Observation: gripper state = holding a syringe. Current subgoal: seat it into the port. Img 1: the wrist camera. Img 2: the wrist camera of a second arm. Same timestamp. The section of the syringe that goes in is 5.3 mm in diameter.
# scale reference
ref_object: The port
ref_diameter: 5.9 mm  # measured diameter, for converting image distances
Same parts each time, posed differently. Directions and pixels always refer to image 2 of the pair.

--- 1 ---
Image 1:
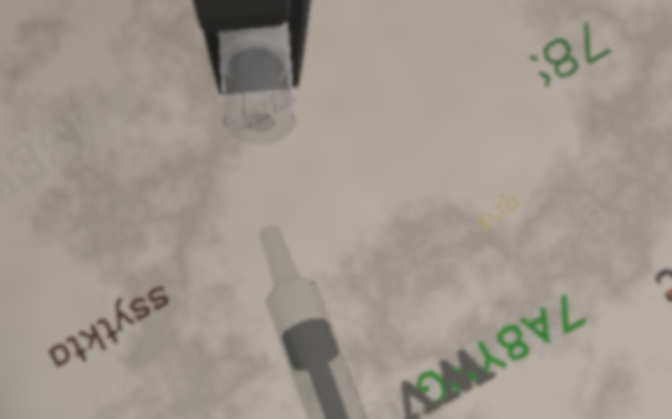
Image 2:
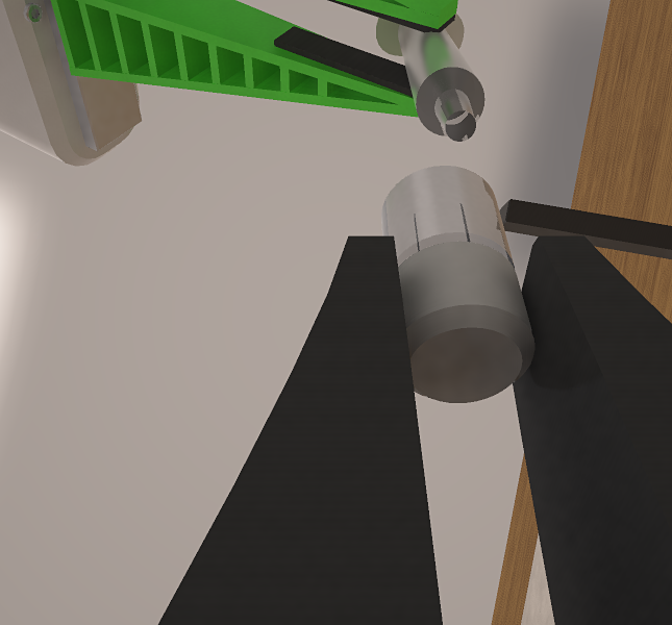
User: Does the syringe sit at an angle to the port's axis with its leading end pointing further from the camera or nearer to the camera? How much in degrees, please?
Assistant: nearer, 15 degrees
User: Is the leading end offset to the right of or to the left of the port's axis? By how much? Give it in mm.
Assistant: right, 4.9 mm
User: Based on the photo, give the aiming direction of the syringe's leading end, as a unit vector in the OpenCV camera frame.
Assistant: [-0.04, 0.49, -0.87]

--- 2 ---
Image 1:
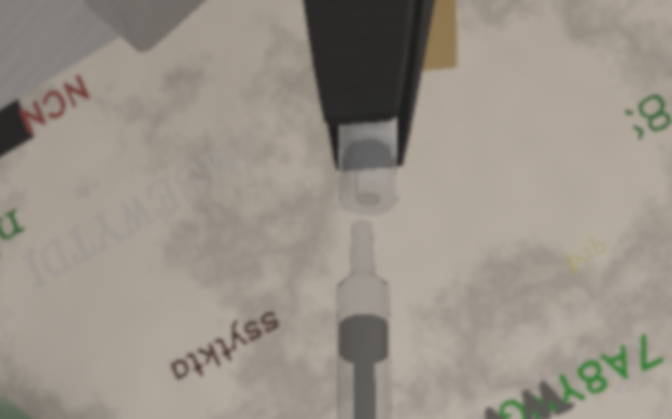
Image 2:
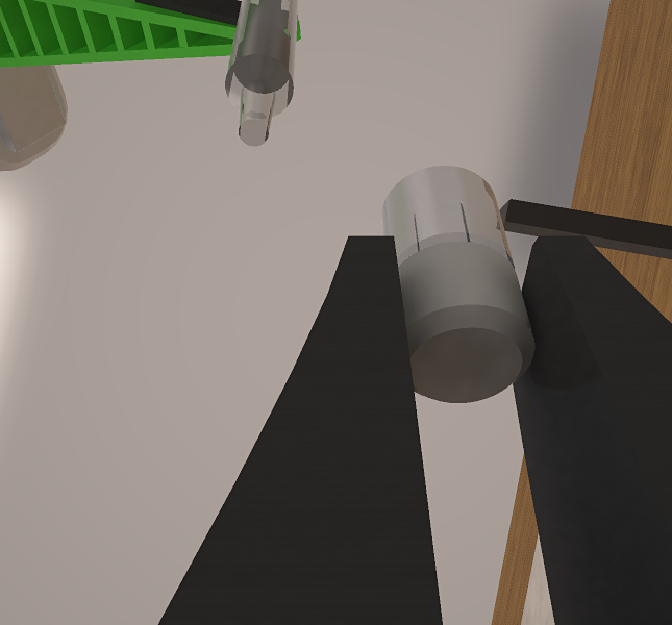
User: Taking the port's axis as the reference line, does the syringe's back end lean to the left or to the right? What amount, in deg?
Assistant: left, 1 degree
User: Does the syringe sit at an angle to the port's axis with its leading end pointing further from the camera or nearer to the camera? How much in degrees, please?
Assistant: nearer, 1 degree
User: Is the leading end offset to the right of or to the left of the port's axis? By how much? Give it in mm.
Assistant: left, 23.8 mm
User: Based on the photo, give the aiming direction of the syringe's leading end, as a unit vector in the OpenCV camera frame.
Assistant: [0.02, 0.69, -0.73]

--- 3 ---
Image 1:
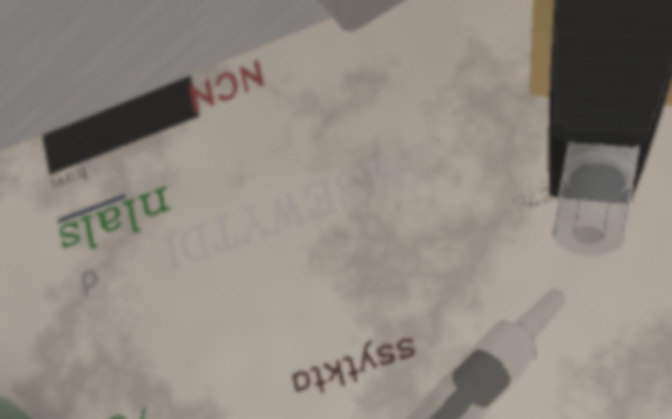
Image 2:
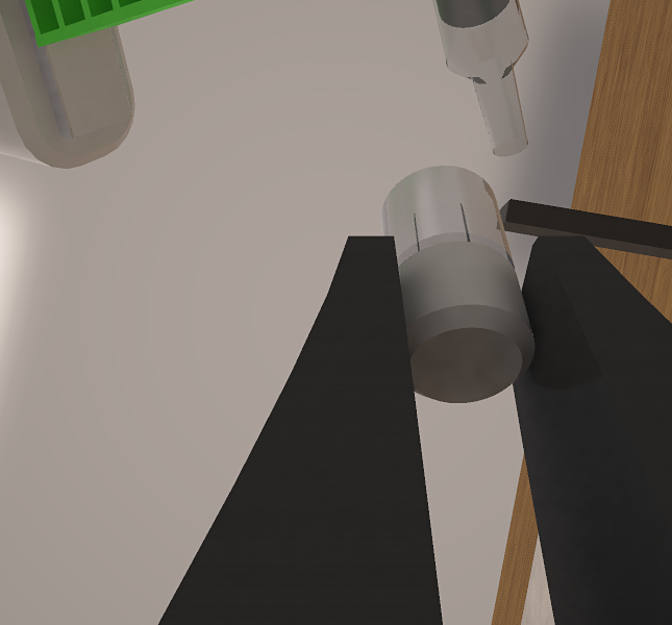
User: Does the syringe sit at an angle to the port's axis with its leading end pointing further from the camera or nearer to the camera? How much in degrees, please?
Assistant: further, 30 degrees
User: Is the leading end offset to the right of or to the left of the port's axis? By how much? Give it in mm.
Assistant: right, 10.0 mm
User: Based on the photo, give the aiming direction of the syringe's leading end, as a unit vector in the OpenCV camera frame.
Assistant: [0.14, 0.95, -0.29]

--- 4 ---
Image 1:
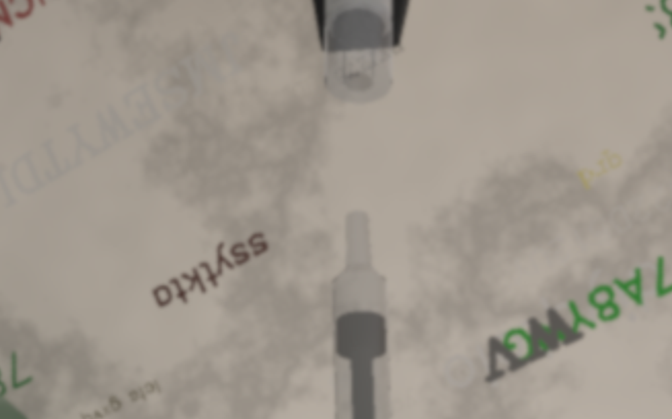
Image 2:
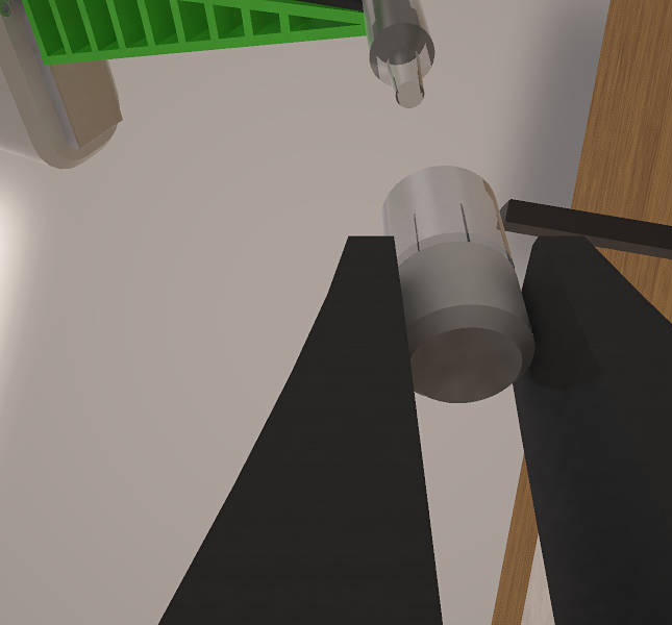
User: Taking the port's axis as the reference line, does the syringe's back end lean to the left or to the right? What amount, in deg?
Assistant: left, 1 degree
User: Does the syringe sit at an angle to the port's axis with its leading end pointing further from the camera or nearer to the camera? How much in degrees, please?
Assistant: nearer, 2 degrees
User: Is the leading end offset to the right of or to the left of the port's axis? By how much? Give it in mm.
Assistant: left, 1.2 mm
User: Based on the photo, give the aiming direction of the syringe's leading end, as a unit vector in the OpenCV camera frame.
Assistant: [0.02, 0.68, -0.74]
